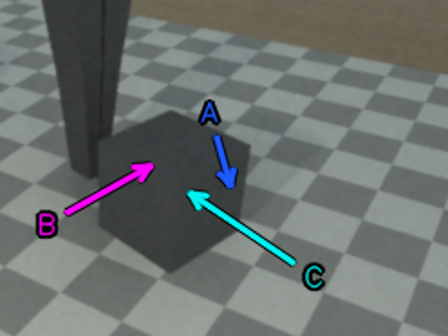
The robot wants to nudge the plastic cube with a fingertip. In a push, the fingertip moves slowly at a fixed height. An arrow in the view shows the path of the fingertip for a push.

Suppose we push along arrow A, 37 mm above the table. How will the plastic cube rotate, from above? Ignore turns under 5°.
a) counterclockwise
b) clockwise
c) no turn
b
